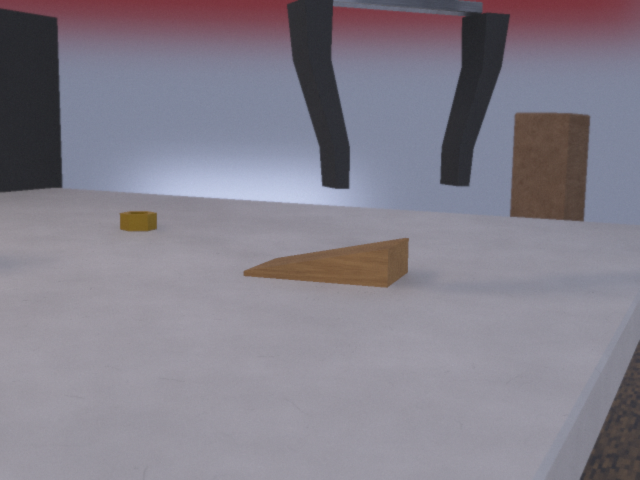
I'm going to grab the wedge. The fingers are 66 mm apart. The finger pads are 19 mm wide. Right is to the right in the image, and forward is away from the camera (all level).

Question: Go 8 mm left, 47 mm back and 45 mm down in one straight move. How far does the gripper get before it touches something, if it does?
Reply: All the way
